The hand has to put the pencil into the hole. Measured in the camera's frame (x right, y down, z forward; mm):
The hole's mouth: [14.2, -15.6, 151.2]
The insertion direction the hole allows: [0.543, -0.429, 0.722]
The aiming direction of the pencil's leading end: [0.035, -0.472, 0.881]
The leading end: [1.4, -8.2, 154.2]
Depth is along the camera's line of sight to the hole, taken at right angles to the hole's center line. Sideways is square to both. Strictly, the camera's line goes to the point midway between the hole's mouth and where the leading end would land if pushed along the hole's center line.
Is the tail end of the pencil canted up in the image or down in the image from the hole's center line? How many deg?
Down, 19 degrees
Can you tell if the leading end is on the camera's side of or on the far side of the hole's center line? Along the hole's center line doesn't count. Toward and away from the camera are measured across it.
Far side
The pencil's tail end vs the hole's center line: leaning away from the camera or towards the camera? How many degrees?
Towards, 25 degrees
